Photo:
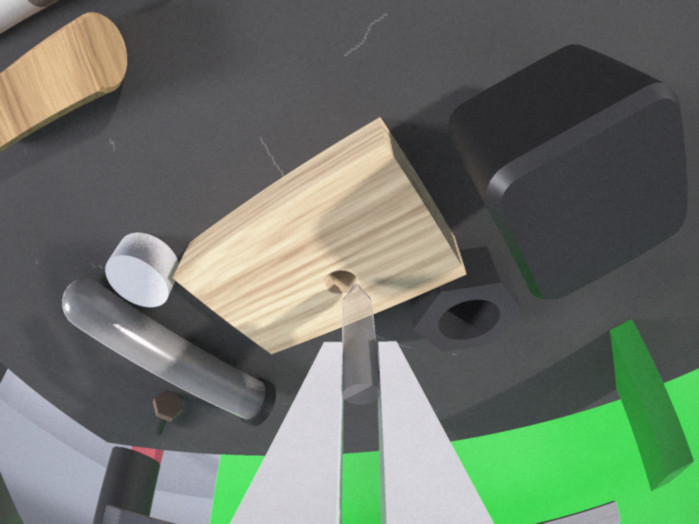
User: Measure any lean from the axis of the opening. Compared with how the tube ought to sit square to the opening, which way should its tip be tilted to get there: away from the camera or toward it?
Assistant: Toward it
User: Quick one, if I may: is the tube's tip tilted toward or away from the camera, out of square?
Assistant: Away
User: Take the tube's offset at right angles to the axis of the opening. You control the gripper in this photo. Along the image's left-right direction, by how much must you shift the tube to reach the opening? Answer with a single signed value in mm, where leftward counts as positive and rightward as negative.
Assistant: +4.8 mm
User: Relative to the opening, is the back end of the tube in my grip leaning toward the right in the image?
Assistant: Yes
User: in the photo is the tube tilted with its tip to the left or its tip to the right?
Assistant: left
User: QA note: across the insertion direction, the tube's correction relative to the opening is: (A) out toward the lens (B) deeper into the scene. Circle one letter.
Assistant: B
